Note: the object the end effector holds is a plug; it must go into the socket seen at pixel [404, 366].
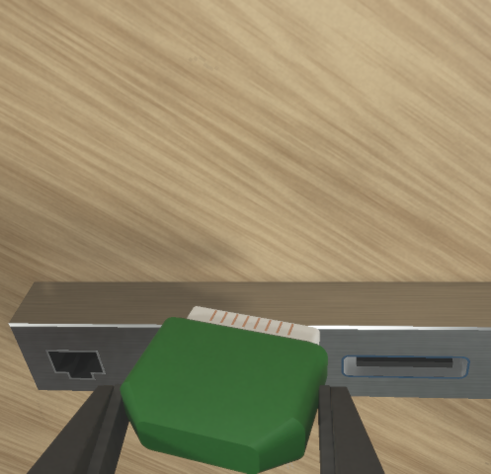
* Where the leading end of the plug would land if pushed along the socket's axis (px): (258, 303)

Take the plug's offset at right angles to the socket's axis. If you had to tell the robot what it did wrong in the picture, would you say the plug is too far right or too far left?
I'd say it's too far left.

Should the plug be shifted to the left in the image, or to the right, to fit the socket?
It should be shifted to the right.

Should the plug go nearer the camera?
No

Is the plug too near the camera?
Yes
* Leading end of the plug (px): (255, 326)

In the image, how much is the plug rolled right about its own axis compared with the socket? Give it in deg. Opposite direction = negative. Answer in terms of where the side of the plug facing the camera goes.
2.4

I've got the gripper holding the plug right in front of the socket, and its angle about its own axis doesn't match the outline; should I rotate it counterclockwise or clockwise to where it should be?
Rotate it 2.4° counterclockwise.
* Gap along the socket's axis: 7 mm
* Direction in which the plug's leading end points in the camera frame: [0.28, -0.52, 0.81]

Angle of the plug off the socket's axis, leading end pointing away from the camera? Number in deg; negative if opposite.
3.9

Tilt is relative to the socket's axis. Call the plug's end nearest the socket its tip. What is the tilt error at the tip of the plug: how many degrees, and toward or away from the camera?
3.9° away from the camera
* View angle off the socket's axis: 48.1°

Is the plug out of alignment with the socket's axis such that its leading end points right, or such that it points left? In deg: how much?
11.5° right

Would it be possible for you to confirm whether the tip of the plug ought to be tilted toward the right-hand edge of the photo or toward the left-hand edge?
It ought to be tilted toward the left-hand edge.
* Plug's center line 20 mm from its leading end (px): (222, 395)
